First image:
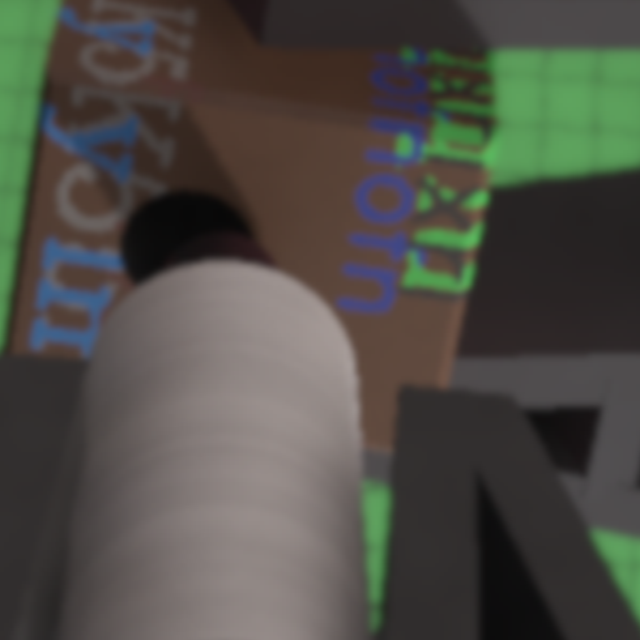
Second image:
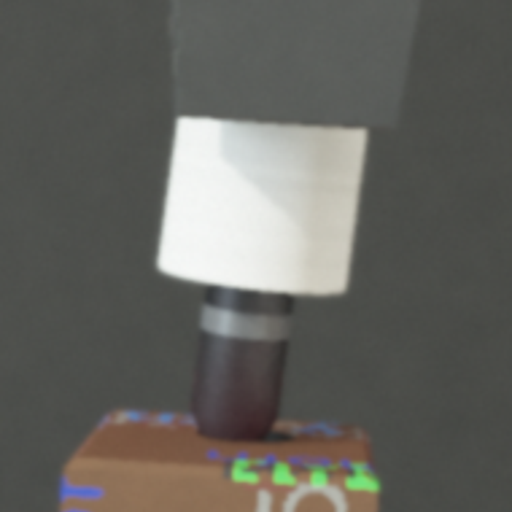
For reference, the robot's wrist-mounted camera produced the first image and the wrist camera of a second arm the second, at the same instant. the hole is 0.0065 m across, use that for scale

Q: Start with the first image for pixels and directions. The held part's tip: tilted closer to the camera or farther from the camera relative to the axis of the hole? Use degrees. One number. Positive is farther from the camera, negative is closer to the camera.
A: +3
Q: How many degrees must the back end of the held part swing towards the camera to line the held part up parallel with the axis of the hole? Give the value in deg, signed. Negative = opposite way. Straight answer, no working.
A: -3
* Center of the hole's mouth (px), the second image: (245, 434)
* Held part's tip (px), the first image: (221, 273)
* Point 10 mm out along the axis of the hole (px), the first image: (169, 366)
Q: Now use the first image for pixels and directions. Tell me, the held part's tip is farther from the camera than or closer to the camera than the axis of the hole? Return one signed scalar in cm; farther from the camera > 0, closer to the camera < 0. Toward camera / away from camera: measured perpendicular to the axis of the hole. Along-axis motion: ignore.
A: +0.10
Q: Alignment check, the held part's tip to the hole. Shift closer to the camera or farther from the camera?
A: Closer
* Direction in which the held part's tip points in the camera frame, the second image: [-0.13, 0.99, -0.04]
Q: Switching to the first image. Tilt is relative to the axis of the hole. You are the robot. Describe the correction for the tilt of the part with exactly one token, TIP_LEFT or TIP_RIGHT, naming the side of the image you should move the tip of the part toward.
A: TIP_RIGHT
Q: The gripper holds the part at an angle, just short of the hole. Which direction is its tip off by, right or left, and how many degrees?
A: Left, 3 degrees
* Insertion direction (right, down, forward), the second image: [-0.07, 0.99, -0.09]
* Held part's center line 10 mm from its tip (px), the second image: (252, 279)
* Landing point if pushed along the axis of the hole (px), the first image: (221, 270)
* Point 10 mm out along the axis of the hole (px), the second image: (257, 281)
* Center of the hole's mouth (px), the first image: (186, 249)
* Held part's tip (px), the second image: (231, 433)
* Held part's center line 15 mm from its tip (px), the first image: (218, 444)
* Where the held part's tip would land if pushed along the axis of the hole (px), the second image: (230, 438)
